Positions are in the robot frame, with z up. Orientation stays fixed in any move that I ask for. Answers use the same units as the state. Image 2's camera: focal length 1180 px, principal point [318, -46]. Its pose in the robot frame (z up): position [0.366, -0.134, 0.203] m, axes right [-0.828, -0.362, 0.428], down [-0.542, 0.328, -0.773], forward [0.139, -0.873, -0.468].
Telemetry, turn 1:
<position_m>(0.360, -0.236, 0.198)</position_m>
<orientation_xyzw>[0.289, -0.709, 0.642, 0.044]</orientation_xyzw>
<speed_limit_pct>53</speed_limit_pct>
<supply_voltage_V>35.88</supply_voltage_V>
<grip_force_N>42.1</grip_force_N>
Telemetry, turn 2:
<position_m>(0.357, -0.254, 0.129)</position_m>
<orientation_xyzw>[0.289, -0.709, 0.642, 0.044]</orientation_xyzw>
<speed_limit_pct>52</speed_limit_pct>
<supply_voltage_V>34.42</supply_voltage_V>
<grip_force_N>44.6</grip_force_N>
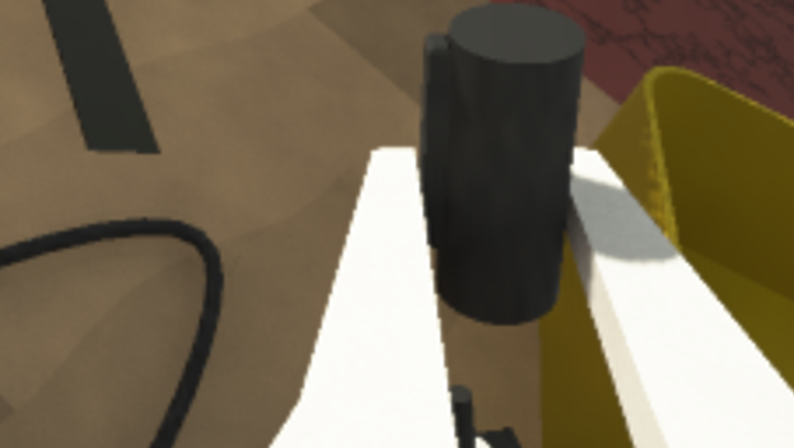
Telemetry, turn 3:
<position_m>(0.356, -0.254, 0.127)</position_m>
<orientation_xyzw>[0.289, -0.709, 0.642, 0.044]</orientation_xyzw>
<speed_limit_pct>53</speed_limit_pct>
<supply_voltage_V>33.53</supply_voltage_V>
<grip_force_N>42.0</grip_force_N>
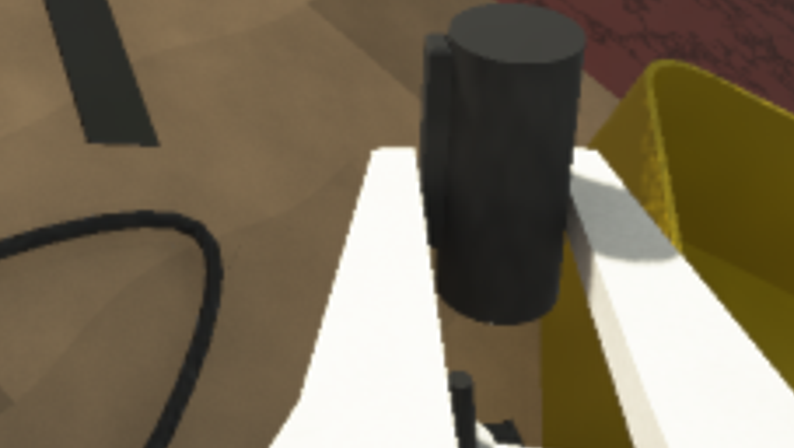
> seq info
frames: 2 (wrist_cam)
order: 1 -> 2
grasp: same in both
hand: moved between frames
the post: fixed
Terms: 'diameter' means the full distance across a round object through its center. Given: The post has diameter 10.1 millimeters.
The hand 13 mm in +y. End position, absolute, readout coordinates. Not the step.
(0.356, -0.241, 0.127)
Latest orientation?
[0.289, -0.709, 0.642, 0.044]
